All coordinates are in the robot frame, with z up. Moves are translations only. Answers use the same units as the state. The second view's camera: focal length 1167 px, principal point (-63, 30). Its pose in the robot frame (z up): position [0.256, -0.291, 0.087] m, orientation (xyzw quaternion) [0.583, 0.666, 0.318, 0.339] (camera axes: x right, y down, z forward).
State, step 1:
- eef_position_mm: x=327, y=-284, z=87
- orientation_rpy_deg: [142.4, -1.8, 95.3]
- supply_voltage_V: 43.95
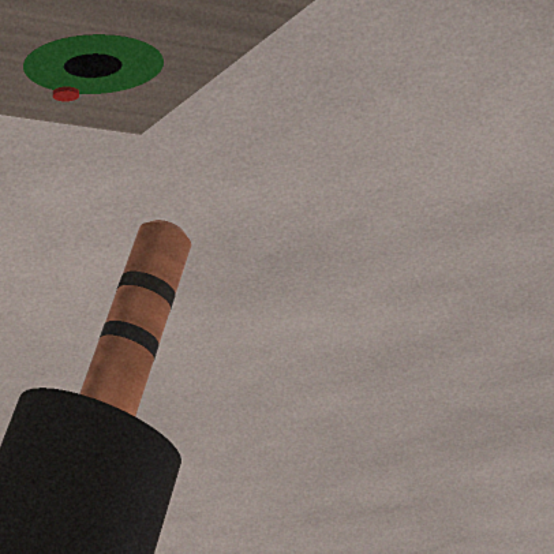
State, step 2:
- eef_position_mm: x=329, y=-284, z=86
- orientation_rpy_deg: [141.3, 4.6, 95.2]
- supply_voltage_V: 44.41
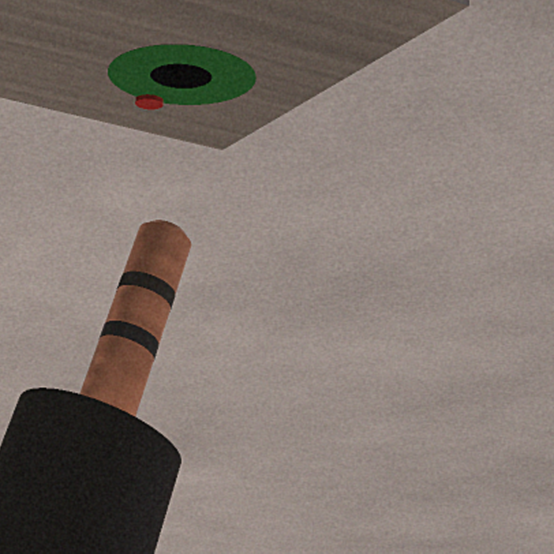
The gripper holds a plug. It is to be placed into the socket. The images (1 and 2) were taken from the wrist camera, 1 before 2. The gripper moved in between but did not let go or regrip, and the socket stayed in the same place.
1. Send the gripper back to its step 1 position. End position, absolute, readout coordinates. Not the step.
x=327, y=-284, z=87
